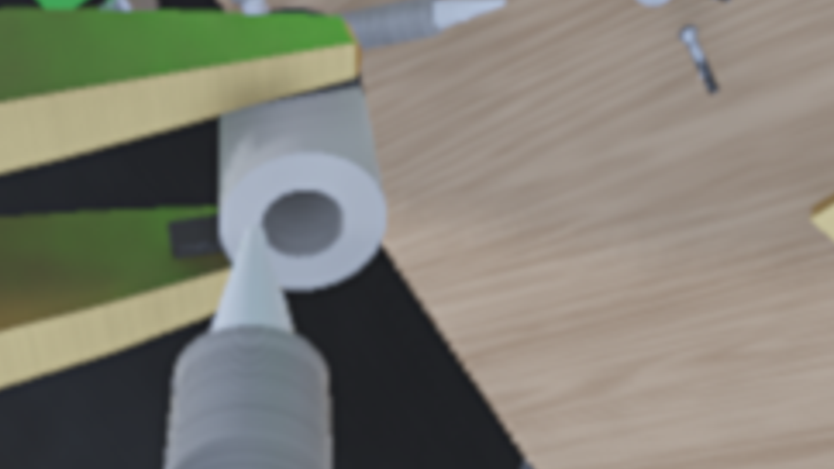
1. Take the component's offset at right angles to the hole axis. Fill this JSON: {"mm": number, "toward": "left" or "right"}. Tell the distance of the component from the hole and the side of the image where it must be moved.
{"mm": 6.1, "toward": "right"}
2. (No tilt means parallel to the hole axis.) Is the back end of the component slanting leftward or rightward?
It slants leftward.
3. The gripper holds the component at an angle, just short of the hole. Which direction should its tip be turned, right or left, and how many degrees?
Left, 2 degrees
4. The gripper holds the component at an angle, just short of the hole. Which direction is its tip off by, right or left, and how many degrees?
Right, 2 degrees
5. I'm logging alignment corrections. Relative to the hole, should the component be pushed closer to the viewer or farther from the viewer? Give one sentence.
It should be pushed farther from the viewer.
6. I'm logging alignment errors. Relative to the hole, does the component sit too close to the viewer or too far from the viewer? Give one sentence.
It sits too close to the viewer.
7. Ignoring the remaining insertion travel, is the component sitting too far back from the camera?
No.
